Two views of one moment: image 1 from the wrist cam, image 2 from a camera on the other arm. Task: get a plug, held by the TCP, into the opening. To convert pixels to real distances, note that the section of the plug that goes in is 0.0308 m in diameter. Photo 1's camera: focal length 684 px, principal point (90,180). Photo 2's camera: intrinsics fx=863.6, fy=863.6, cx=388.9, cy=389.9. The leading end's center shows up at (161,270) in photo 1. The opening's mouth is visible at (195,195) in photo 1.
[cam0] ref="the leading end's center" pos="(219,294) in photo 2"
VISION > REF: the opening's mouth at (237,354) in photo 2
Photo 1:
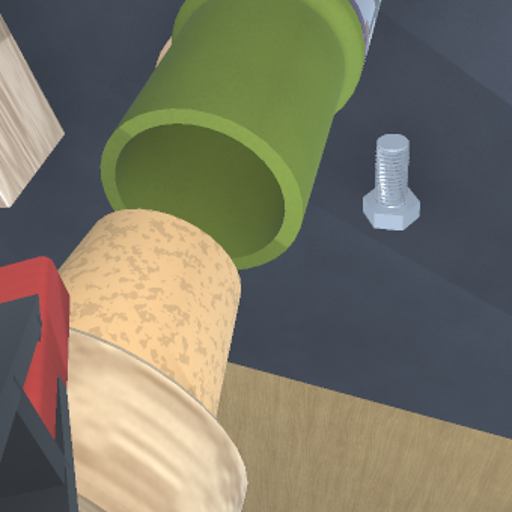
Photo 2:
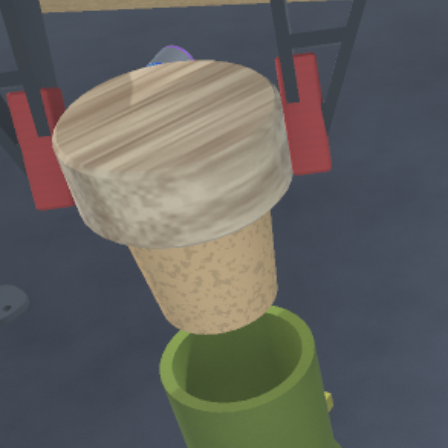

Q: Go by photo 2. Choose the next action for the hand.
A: It's lined up and straight, so guide it straight in.
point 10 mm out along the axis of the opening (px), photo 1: (178,233)
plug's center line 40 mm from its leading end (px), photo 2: (172,134)
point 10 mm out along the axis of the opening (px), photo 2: (228,323)
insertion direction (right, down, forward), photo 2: [0.08, 0.69, 0.72]
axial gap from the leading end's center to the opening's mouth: 18.7 mm
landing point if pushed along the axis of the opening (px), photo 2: (237,354)
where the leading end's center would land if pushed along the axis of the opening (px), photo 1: (196,196)
